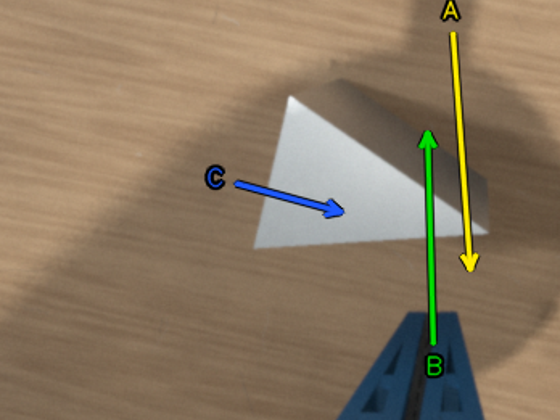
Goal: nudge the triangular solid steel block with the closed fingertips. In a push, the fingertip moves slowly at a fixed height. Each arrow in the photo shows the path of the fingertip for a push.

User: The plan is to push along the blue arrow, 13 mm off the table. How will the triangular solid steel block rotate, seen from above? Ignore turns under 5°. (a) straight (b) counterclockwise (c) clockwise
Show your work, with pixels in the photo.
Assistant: The push goes from (237, 183) to (340, 211).
In the photo, it goes mostly right.
The center of mass is at (365, 168). Projected to the push's height, it's at (371, 161).
The push's line passes below the center of mass.
Pushing right, below the center of mass, turns it counterclockwise.
Answer: b
